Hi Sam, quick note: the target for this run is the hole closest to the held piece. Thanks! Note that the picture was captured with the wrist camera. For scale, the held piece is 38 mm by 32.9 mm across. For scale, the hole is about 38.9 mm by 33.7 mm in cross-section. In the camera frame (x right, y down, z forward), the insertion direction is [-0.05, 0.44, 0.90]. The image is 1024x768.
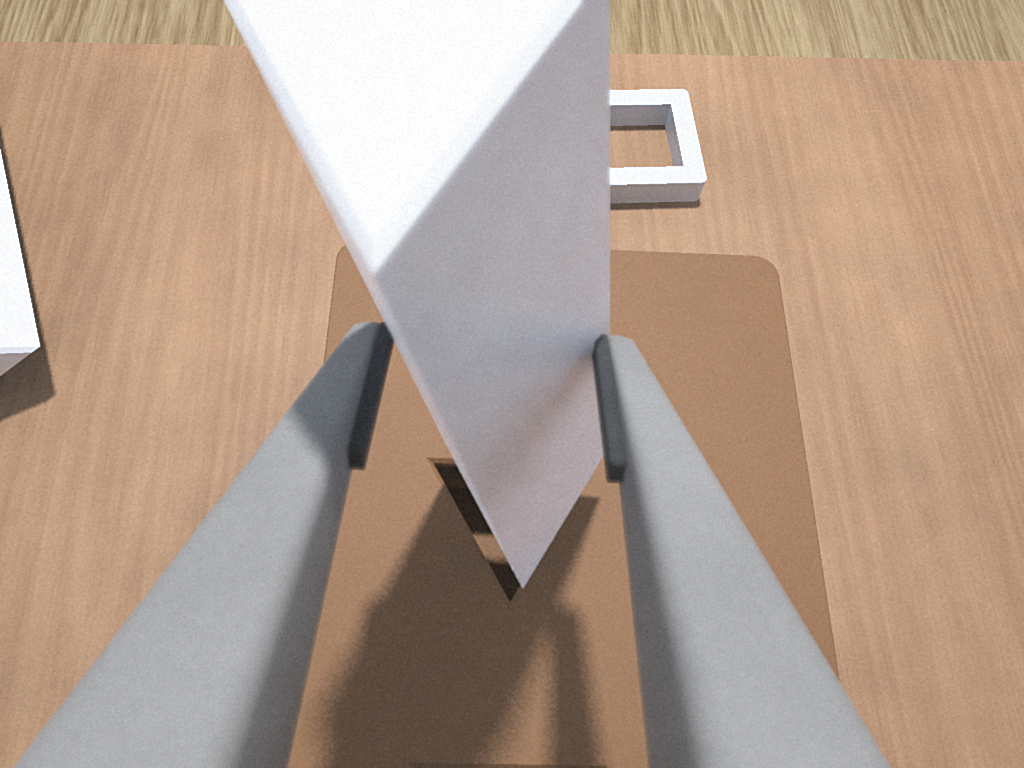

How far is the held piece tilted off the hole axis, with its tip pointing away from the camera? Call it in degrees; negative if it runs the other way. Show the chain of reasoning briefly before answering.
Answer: Tip at x=526, y=492
50 mm back along its center line: x=500, y=406
If it were straight, that would be at x=545, y=397
The difference has a component of 15.1 px nearer to the camera
At about 5.21 px/mm, that's 15.1 / 5.21 = 2.9 mm
Its upper end leans asin(2.9 / 50) = 3° that way, so its tip points further from the camera
Answer: 3

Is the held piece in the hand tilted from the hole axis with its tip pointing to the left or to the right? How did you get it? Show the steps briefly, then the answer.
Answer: Tip at x=526, y=492
50 mm back along its center line: x=500, y=406
If it were straight, that would be at x=545, y=397
The difference has a component of 42.9 px to the left
At about 5.76 px/mm, that's 42.9 / 5.76 = 7.4 mm
Its upper end leans asin(7.4 / 50) = 9° that way, so its tip points to the right
Answer: Right

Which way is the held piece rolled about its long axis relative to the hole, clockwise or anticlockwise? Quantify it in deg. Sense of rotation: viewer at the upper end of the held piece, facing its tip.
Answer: 2° clockwise

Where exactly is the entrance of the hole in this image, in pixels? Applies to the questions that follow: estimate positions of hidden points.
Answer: x=511, y=507

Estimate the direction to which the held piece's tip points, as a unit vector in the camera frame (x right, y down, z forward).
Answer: [0.10, 0.41, 0.91]

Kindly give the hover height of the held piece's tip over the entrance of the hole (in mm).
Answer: 13.7

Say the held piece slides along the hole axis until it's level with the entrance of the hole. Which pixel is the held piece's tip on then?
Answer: x=522, y=510

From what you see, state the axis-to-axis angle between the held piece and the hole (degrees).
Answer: 9
